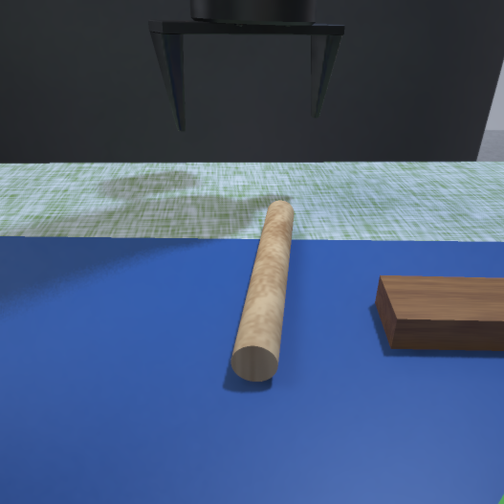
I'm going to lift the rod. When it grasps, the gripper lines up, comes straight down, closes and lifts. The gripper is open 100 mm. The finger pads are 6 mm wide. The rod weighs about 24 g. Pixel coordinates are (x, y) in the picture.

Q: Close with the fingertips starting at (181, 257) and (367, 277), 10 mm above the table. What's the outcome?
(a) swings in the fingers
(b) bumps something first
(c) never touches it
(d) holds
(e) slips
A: d
